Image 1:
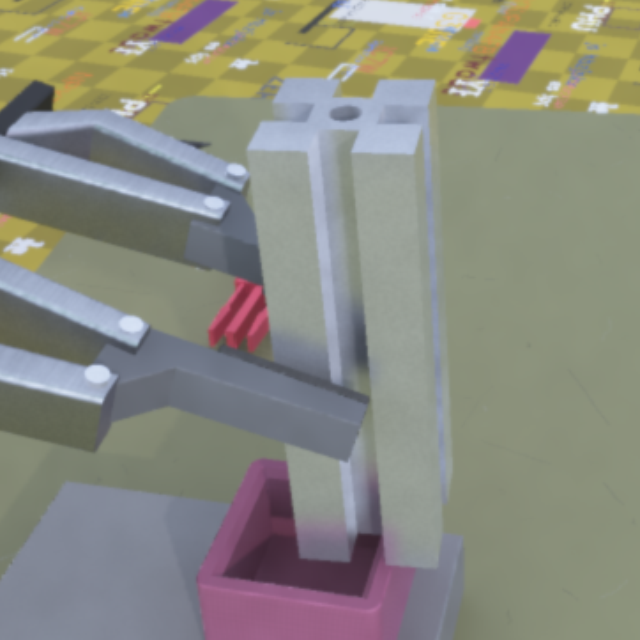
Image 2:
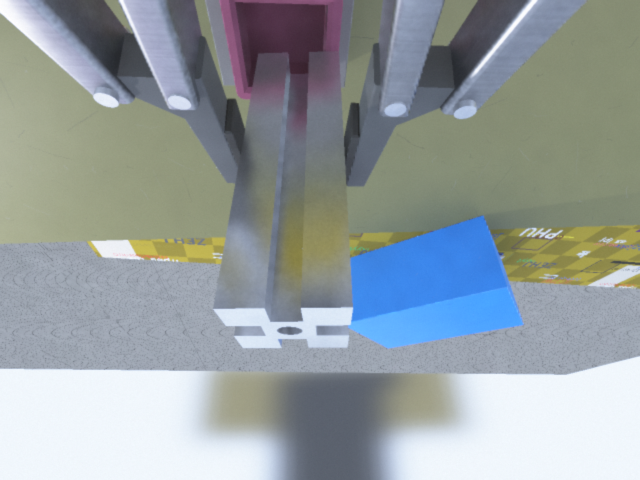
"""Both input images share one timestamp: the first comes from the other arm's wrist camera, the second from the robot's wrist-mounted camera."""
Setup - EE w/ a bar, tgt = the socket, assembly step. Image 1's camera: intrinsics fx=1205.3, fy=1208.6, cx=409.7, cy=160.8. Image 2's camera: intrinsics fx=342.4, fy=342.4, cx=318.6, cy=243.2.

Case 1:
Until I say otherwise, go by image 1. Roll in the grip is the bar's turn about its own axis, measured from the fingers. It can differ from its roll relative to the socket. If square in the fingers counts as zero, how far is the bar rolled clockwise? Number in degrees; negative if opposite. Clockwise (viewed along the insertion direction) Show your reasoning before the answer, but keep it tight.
Across its tip, its midline runs from [314, 507] to [445, 516]
Square in the fingers, that would run from [315, 504] to [444, 520]
So it's rolled about 4° anticlockwise
Answer: -4

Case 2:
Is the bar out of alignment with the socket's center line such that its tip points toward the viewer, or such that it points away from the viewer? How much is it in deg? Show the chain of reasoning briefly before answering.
Tip at [379, 512]
50 mm back along its center line: [364, 333]
If it were straight, that would be at [369, 330]
The difference has a component of 2.8 px toward the viewer
At about 2.85 px/mm, that's 2.8 / 2.85 = 1.0 mm
Its back end leans asin(1.0 / 50) = 1° that way, so its tip points away from the viewer
Answer: 1° away

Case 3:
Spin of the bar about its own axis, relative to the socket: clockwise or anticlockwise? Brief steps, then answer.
Across its tip, its midline runs from [314, 507] to [445, 516]
Matched to the socket, that would run from [315, 504] to [444, 520]
So it's rolled about 4° anticlockwise
Answer: anticlockwise

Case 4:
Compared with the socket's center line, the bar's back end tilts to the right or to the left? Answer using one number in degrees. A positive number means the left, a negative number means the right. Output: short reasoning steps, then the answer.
Tip at [379, 512]
50 mm back along its center line: [364, 333]
If it were straight, that would be at [369, 330]
The difference has a component of 6.0 px to the left
At about 4.84 px/mm, that's 6.0 / 4.84 = 1.2 mm
Its back end leans asin(1.2 / 50) = 1° that way, so its tip points to the right
Answer: +1

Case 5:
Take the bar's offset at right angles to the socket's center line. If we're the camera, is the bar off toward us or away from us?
away from us

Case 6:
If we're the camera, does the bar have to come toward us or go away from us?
toward us
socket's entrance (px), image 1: [311, 528]
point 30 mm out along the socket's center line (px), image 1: [301, 422]
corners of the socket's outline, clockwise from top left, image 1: [266, 472], [394, 488], [361, 591], [221, 570]
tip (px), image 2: [301, 89]
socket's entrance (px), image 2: [284, 52]
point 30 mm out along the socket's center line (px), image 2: [281, 103]
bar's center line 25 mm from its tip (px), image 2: [299, 130]
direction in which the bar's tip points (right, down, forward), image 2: [0.00, -0.84, 0.54]
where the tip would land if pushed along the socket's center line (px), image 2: [301, 87]
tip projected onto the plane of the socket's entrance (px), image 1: [379, 516]
